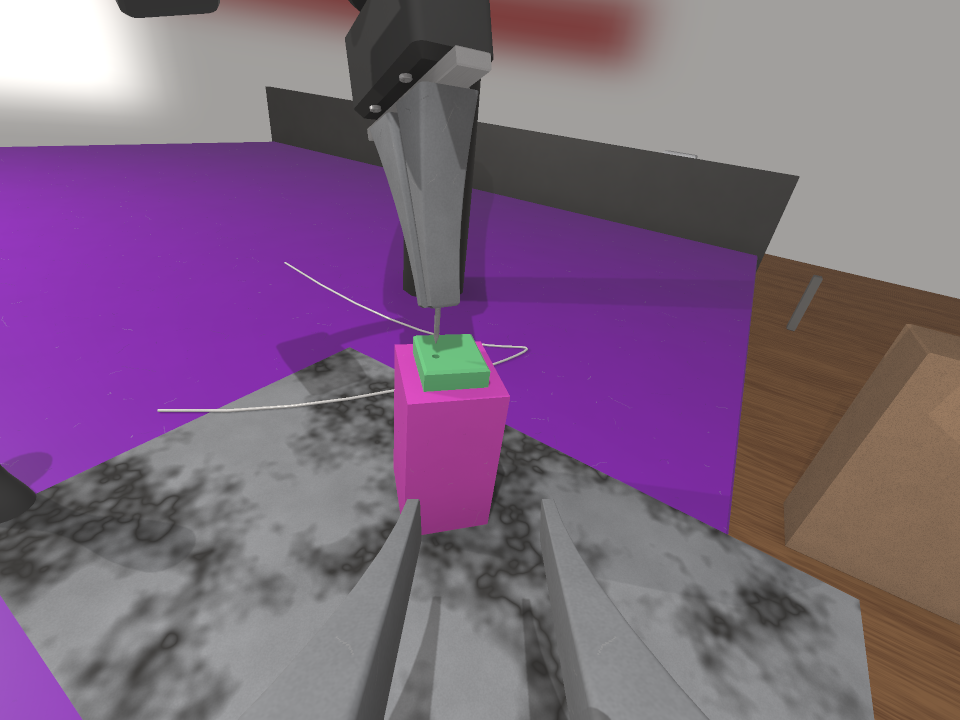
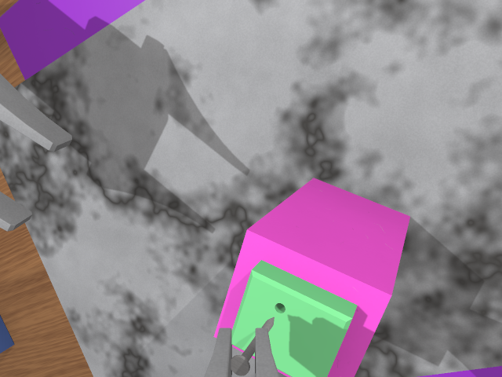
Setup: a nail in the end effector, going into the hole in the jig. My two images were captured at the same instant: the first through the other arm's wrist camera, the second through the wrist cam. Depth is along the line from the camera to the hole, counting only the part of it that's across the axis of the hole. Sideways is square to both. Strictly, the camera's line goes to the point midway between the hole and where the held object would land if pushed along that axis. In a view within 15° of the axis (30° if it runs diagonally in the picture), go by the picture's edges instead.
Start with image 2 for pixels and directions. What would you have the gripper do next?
It's lined up and straight, so push it straight in.
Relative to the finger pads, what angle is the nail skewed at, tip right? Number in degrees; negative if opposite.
22
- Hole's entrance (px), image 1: (435, 356)
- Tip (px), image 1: (435, 343)
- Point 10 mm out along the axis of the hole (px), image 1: (437, 339)
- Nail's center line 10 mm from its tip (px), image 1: (436, 325)
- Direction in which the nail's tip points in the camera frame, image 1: [-0.11, 0.85, 0.52]
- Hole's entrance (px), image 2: (280, 308)
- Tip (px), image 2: (273, 317)
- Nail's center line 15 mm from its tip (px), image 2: (257, 340)
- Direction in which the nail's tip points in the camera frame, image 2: [0.38, -0.22, 0.90]
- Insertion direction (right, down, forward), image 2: [0.38, -0.22, 0.90]
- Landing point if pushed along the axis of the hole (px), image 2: (280, 307)
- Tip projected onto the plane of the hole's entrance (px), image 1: (435, 356)
